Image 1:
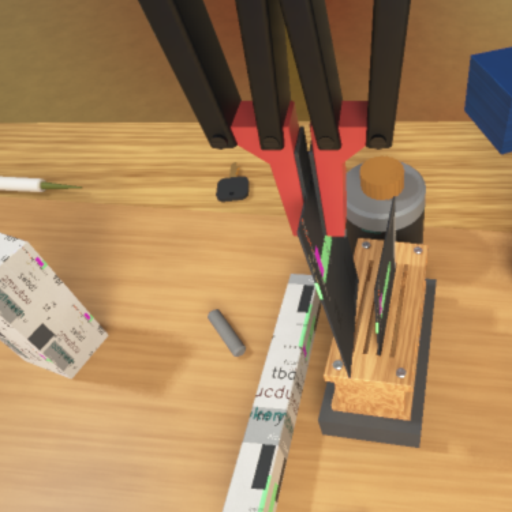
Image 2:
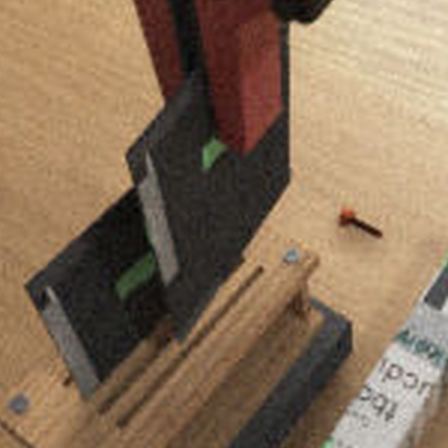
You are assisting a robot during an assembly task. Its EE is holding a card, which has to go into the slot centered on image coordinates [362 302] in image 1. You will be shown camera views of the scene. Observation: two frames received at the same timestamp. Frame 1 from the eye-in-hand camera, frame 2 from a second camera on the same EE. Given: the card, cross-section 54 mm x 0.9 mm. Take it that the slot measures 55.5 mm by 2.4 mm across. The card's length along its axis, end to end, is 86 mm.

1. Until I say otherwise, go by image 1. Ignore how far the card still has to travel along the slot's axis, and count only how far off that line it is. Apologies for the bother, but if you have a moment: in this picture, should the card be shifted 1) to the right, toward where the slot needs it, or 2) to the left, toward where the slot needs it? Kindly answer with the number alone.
1
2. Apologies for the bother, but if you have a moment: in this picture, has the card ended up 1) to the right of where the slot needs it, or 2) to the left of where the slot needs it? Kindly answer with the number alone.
2
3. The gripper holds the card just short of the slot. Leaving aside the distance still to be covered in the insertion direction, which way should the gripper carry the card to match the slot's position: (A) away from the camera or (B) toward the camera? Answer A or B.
A
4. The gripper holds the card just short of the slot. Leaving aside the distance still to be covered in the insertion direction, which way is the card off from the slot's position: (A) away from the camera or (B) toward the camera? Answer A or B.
B
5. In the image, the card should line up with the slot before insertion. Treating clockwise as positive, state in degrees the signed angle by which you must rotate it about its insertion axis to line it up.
+7.7°
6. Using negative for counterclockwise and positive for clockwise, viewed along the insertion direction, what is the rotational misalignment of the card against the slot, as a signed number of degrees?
-7.7°
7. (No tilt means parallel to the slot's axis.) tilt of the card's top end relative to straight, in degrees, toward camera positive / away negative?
-5.4°
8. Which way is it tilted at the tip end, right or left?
right
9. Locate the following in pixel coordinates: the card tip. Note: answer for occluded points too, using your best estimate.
(354, 325)
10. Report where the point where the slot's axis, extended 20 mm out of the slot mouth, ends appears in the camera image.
(360, 279)
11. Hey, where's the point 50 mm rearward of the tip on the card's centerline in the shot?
(331, 250)
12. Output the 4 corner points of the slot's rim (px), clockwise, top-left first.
(369, 260), (374, 260), (354, 352), (349, 352)
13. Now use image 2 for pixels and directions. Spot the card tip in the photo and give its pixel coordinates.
(238, 258)
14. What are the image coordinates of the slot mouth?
(194, 342)
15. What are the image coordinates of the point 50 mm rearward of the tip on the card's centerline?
(226, 154)
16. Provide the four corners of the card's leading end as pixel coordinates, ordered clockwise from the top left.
(285, 185), (288, 186), (184, 341), (181, 339)
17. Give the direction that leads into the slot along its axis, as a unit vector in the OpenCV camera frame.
[0.00, 0.67, 0.74]
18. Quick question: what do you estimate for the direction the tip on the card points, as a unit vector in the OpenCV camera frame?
[-0.07, 0.58, 0.81]
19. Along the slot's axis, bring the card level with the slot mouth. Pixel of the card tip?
(243, 284)
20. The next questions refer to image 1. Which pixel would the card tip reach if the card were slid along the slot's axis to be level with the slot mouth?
(356, 339)
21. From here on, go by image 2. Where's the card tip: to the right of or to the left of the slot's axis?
Right
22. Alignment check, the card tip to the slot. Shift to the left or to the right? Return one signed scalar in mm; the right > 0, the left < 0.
-15.9
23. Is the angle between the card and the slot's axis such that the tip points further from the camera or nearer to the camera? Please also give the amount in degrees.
Further, 7.7 degrees
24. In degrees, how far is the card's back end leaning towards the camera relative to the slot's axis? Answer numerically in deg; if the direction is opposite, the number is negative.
7.7
